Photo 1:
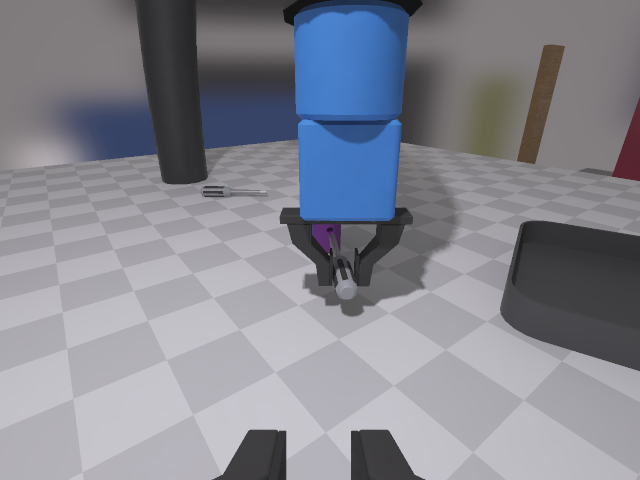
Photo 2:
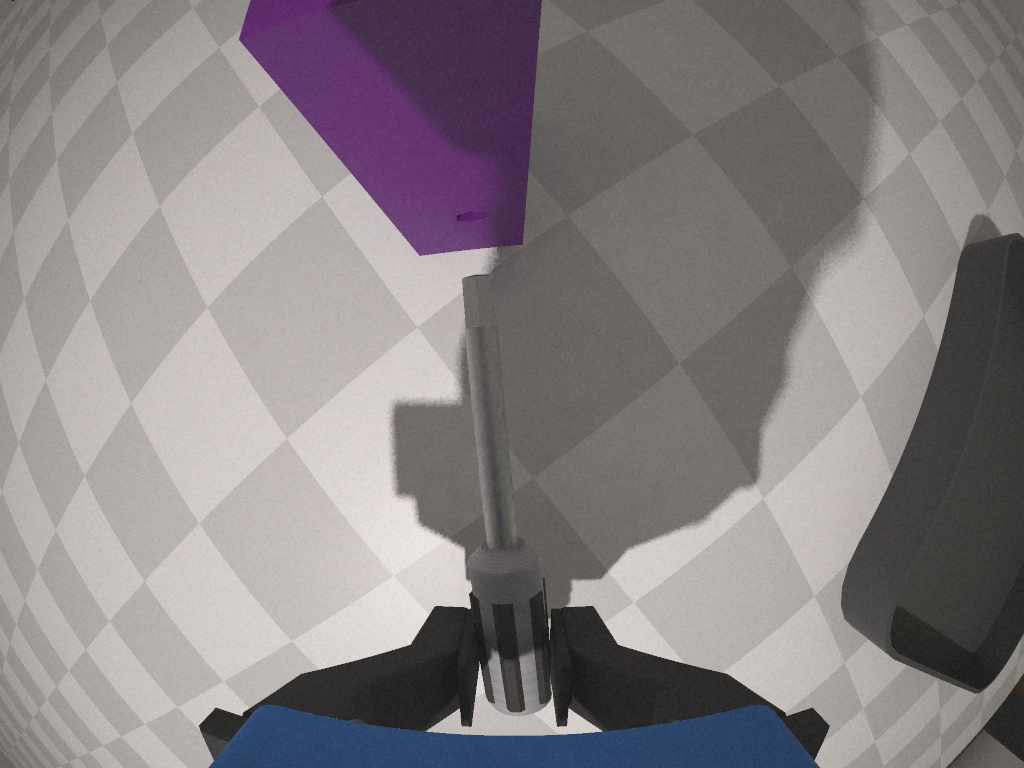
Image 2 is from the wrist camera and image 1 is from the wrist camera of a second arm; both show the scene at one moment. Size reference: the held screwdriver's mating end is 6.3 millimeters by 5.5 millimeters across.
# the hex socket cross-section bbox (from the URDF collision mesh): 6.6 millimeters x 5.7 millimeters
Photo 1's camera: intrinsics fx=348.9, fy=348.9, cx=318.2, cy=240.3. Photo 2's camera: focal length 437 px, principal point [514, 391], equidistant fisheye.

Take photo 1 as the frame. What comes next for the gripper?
It's lined up and straight, so guide it straight in.
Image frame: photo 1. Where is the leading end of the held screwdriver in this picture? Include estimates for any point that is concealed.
[331, 235]
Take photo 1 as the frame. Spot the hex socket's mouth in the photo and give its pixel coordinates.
[329, 230]
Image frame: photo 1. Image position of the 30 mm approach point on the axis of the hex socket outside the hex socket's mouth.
[333, 243]
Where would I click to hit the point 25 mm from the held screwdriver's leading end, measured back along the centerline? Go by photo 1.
[334, 246]
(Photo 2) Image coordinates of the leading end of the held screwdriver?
[476, 277]
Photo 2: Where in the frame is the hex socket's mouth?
[471, 217]
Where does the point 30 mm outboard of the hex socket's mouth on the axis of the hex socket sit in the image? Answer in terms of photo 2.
[484, 367]
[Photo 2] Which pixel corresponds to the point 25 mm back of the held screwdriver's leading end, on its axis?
[488, 406]
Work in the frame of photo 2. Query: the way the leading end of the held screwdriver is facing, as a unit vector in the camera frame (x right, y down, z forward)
[-0.09, -0.99, -0.05]
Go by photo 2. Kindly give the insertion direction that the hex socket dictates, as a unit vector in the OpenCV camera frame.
[-0.09, -0.99, -0.05]
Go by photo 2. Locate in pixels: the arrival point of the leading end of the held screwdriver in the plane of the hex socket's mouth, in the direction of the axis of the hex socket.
[471, 217]
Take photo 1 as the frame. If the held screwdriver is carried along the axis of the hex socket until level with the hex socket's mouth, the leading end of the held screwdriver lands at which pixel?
[329, 230]
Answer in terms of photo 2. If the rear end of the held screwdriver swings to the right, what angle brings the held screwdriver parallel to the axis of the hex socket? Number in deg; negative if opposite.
0.0
